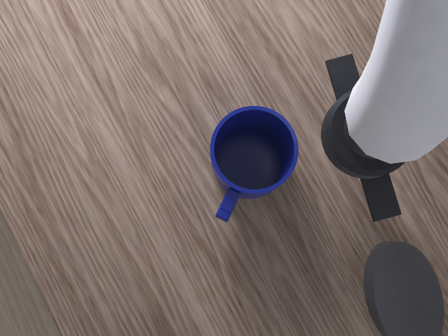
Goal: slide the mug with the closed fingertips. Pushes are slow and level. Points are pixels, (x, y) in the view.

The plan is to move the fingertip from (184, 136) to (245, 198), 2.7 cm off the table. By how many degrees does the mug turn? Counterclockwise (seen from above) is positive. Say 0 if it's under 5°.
57
